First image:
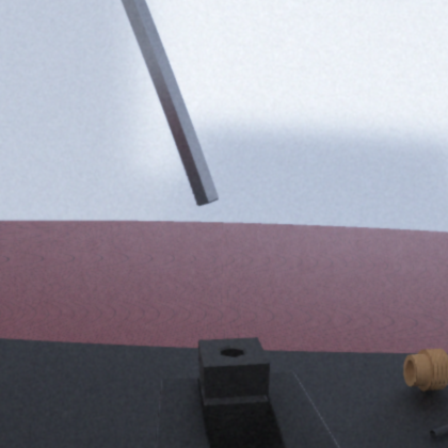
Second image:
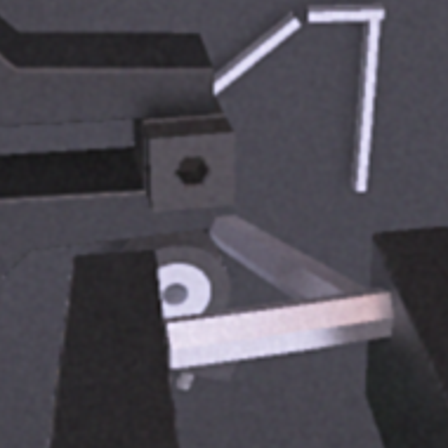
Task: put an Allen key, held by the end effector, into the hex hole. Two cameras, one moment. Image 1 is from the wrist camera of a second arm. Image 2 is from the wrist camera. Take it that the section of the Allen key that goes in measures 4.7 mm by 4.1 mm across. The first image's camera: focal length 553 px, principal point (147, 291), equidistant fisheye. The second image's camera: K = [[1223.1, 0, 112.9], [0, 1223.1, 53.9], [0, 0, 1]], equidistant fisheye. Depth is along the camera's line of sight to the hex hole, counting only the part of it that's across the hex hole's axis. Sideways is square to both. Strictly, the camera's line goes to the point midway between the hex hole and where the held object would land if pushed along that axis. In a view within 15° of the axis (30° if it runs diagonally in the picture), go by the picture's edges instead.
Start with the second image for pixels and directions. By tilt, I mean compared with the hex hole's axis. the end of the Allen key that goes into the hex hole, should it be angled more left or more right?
right

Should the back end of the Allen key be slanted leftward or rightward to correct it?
It should be slanted leftward.

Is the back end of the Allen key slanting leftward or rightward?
It slants rightward.

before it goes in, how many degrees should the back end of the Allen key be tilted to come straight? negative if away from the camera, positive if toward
-15°

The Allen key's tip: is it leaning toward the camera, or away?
away

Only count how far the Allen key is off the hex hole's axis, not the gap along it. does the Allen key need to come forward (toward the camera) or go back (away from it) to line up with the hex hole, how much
back, 4.2 mm

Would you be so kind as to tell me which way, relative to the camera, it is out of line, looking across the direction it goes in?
Toward the camera
